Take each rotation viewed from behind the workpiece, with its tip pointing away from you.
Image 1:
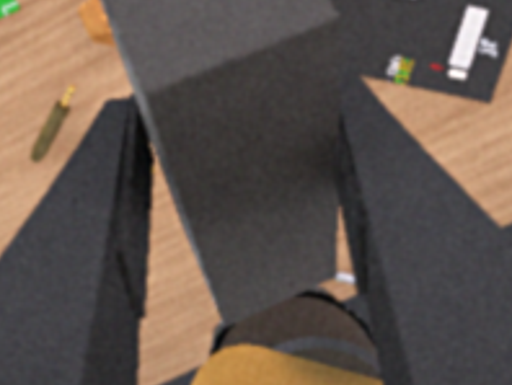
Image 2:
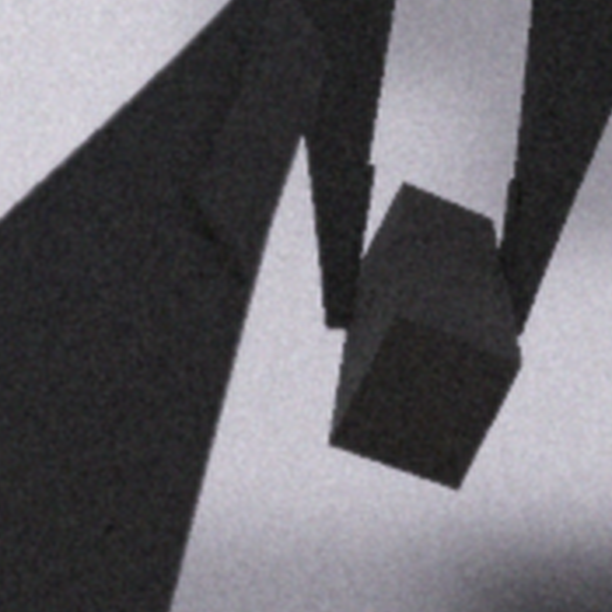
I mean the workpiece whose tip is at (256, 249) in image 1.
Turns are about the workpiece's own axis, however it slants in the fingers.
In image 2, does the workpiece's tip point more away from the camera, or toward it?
Toward

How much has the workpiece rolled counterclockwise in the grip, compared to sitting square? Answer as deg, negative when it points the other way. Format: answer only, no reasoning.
+18.5
